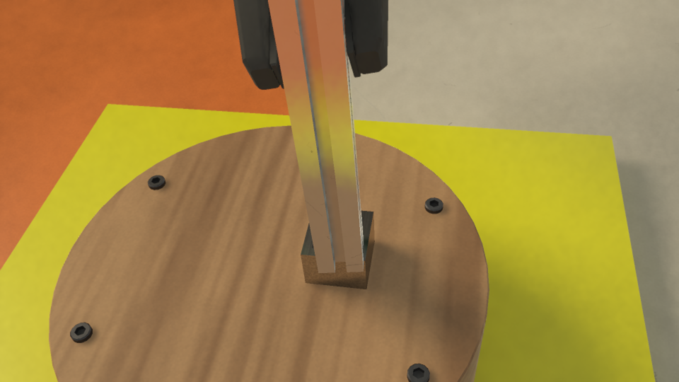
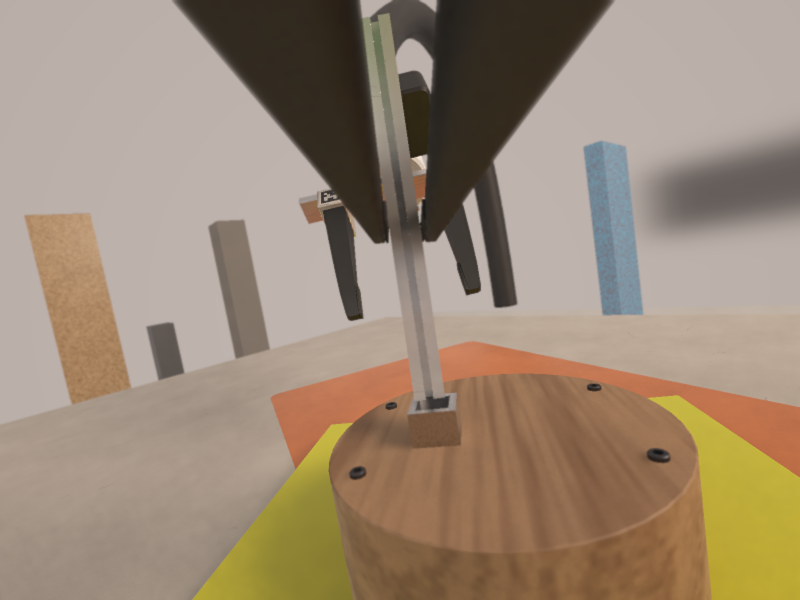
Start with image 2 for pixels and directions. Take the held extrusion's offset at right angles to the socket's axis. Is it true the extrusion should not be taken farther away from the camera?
Yes
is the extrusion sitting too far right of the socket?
no
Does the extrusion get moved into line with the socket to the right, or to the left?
right
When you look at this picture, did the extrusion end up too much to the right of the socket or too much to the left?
left
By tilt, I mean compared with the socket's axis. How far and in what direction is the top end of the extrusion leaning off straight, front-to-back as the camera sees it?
4° away from the camera
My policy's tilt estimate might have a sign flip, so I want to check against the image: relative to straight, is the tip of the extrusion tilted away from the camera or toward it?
The tip is tilted toward the camera.
